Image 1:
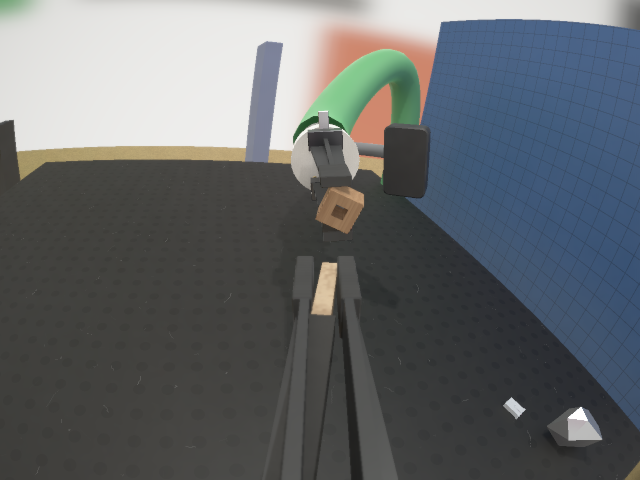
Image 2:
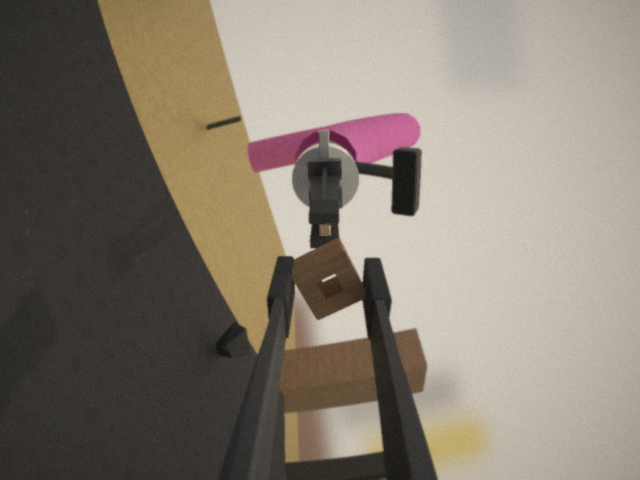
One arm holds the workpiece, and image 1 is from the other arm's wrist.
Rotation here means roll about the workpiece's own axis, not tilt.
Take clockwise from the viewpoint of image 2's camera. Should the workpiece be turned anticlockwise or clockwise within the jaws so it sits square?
clockwise
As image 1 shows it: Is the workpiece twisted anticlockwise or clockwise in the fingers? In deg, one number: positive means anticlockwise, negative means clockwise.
-27
